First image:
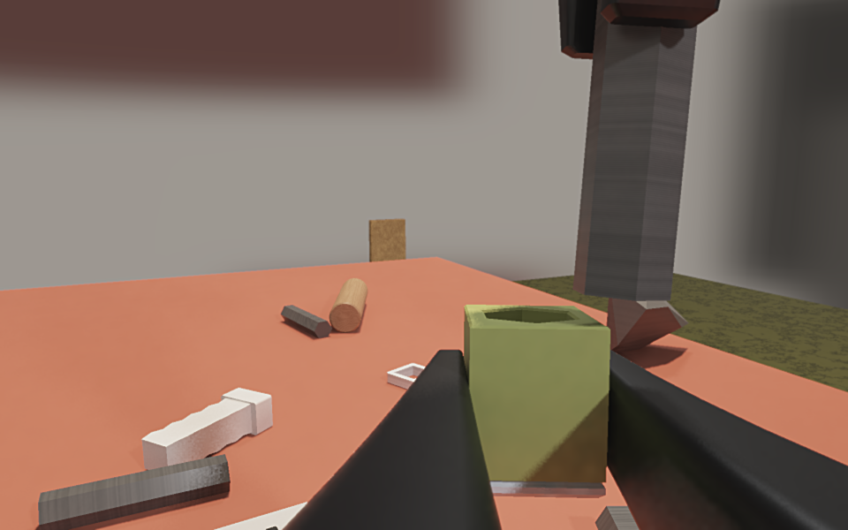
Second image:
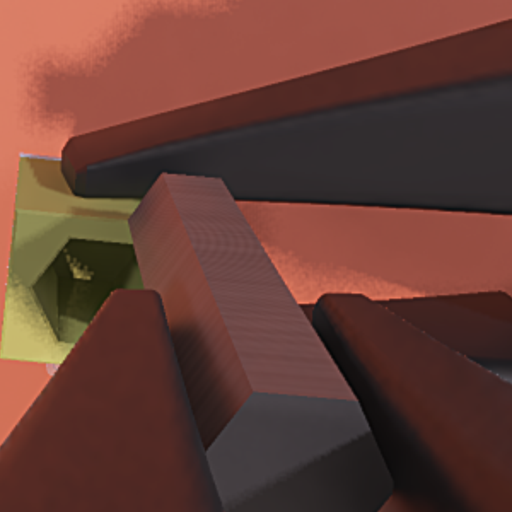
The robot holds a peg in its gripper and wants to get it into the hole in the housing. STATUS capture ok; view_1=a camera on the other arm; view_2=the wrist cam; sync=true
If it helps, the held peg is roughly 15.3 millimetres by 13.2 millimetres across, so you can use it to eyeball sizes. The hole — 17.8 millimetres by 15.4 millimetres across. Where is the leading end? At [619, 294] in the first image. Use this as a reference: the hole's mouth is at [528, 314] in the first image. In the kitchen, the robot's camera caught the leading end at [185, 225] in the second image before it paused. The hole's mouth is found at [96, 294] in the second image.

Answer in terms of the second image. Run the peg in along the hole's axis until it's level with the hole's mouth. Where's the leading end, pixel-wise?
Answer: [181, 212]
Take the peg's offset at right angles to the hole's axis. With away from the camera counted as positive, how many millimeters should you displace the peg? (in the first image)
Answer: 7.0 mm
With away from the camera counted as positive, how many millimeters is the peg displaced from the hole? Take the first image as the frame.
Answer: -7.0 mm
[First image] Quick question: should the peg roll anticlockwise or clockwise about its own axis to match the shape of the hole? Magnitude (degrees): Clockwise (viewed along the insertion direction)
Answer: clockwise, 1°
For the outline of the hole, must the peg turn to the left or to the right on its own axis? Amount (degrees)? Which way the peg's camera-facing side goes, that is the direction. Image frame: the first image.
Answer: left, 1°
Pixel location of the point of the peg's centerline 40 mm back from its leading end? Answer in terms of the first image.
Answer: [643, 40]
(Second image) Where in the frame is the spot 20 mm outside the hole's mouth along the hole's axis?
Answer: [103, 361]
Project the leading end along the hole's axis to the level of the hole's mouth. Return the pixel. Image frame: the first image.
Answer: [618, 324]
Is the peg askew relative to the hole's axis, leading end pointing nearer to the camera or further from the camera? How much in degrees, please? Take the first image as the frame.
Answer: nearer, 1°
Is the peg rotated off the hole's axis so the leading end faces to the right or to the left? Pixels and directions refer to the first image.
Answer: left
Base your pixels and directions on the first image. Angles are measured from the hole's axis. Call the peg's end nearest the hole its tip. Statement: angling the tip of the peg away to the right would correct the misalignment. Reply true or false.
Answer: true
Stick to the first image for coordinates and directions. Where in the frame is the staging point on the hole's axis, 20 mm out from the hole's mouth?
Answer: [530, 201]
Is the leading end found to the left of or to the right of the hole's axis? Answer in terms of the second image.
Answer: right
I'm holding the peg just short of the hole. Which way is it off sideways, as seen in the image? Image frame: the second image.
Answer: Right.
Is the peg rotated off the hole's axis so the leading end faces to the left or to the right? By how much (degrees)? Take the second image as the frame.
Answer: left, 1°
